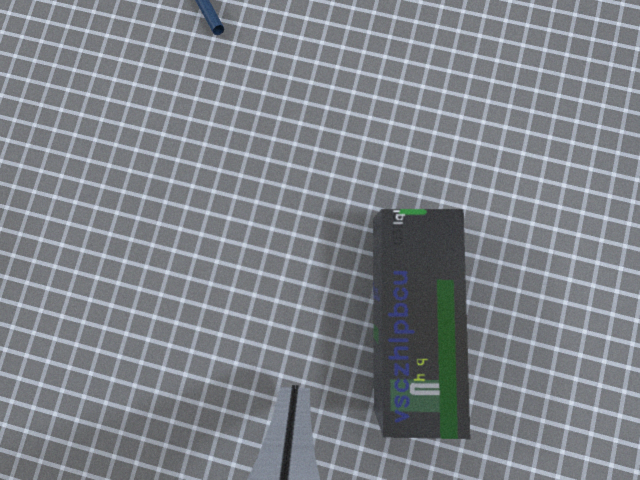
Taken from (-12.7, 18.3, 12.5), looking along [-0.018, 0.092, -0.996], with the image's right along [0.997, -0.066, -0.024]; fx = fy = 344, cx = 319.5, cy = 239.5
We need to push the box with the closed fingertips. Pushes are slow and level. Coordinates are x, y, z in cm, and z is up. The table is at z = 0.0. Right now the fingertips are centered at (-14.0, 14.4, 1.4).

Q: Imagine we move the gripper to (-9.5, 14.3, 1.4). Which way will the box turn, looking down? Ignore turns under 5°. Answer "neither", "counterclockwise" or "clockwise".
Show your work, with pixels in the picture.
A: The push goes from (295, 400) to (441, 394).
In the picture, it goes mostly right.
The center of mass is at (415, 315).
The push's line passes below the center of mass.
Pushing right, below the center of mass, turns it counterclockwise.
Answer: counterclockwise

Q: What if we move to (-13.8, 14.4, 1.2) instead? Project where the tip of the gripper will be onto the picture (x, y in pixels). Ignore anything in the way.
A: (303, 397)

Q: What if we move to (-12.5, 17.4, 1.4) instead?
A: (335, 299)

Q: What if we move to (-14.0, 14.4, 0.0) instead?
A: (299, 386)

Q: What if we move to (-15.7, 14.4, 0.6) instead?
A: (247, 394)
